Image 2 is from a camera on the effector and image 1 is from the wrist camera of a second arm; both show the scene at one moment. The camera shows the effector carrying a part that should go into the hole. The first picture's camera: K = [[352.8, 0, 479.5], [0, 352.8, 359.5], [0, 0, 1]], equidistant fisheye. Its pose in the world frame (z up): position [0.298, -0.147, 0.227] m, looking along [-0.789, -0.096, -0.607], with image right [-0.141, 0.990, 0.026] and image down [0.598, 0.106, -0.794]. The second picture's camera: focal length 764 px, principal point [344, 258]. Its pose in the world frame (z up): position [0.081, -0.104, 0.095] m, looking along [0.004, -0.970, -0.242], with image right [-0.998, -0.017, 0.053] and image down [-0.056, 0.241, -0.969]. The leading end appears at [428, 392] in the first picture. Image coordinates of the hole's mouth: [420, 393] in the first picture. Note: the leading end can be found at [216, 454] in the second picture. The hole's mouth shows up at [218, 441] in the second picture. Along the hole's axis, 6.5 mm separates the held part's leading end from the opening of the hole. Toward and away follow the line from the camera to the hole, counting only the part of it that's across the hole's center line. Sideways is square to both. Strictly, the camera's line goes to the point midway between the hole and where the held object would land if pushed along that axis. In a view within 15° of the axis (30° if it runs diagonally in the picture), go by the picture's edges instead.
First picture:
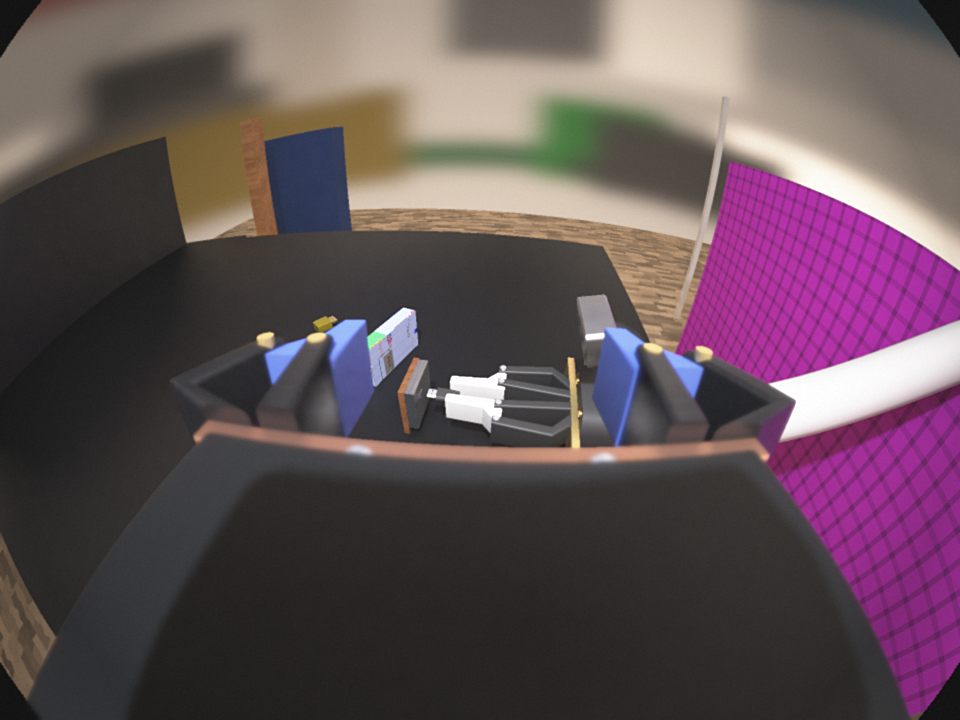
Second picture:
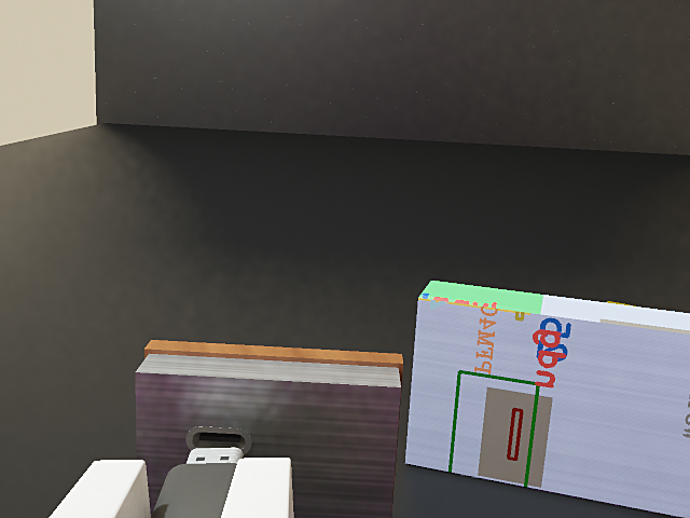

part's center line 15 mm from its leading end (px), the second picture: [199, 513]
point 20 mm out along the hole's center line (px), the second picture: [193, 509]
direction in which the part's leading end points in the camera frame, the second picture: [-0.01, -0.30, 0.96]
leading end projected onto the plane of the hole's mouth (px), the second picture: [223, 434]
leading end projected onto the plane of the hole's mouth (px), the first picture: [420, 391]

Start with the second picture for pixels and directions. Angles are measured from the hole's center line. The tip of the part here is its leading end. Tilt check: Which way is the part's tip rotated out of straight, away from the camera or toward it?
The tip is rotated 3° toward the camera.

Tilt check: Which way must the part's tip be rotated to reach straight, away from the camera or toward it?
The tip must be rotated 3° away from the camera.

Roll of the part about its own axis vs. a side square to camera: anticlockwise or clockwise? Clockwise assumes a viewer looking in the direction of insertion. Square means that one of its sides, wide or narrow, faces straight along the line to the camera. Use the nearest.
anticlockwise

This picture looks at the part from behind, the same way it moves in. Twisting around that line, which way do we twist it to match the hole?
Clockwise.

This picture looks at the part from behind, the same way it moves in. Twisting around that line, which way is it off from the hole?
Counterclockwise.

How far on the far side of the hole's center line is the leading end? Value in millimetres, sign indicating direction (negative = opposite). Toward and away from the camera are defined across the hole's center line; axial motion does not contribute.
-1.4

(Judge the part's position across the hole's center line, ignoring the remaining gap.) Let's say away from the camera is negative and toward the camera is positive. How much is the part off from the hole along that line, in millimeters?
+1.4 mm

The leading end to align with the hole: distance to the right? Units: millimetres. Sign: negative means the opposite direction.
-0.4

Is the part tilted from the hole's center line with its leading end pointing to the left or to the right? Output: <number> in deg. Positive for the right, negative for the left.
-2

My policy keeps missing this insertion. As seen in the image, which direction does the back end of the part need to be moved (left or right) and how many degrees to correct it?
Left, 2 degrees

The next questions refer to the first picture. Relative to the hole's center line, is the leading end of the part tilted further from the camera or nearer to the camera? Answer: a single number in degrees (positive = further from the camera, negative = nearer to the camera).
-3

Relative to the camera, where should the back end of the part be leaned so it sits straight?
Toward the camera
